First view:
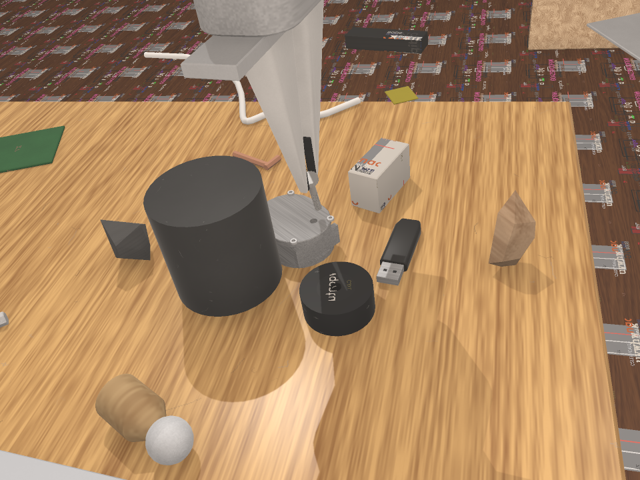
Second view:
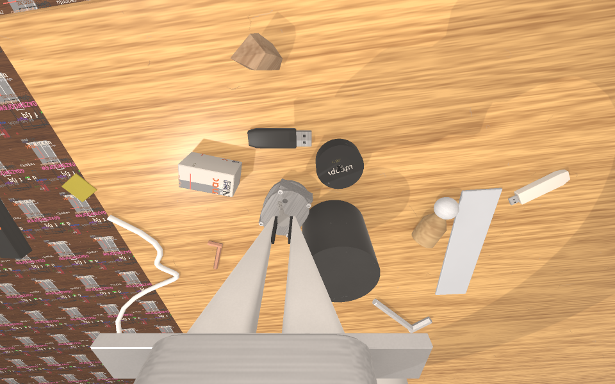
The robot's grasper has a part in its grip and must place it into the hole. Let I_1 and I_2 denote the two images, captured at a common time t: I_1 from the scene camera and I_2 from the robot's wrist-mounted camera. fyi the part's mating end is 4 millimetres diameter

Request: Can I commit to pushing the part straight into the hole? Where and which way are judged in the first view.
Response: No. Swing the part's back end 5° right and 12° away from the camera, pivoting on its tip. Shift the part 3.8 mm left and 2.7 mm toward the camera. Then guide it straight in.
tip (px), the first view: (318, 208)
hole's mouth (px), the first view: (313, 220)
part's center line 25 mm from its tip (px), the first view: (309, 178)
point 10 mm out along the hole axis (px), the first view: (311, 207)
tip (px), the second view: (279, 202)
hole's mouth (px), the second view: (285, 201)
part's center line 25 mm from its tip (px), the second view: (283, 220)
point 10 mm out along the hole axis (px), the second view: (284, 207)
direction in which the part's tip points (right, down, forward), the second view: [-0.23, -0.47, 0.85]
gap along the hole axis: 6.4 mm
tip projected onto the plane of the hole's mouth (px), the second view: (279, 198)
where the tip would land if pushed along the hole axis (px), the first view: (319, 216)

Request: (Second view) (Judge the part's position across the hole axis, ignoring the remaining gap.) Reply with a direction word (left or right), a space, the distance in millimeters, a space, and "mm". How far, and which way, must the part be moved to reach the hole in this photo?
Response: right 4.5 mm

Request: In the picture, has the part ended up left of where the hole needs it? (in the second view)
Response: Yes
